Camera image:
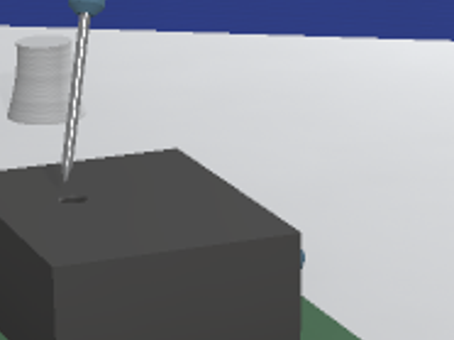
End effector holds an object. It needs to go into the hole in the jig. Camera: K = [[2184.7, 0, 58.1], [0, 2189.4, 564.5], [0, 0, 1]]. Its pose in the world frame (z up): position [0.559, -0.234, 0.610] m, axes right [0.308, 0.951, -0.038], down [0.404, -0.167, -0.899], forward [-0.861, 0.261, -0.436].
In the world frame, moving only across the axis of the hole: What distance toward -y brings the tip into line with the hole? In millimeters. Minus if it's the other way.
-0.5

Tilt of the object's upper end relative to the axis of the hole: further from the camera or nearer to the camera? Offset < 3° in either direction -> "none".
Further

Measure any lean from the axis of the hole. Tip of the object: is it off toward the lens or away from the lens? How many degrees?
Toward the lens, 27°

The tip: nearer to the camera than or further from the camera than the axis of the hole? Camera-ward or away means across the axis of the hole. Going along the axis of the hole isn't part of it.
Further

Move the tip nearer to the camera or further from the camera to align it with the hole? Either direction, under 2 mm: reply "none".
Nearer

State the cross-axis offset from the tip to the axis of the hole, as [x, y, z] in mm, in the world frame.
[3.6, 0.5, 0.0]

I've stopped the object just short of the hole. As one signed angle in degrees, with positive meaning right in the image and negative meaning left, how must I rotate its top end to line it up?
-9°

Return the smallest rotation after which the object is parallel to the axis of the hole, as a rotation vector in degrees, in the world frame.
[17, 23, 0]

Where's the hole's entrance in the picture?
(73, 199)

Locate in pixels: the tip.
(64, 182)

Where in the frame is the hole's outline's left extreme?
(60, 199)

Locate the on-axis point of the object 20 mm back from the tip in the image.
(76, 82)

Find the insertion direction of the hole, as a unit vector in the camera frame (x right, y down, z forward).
[0.04, 0.90, 0.44]

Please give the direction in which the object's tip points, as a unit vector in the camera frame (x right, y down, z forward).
[-0.12, 0.99, -0.02]

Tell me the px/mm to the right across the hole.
5.0

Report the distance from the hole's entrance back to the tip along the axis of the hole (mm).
2.6

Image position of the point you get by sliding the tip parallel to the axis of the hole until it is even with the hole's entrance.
(65, 194)

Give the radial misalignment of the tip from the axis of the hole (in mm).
3.7
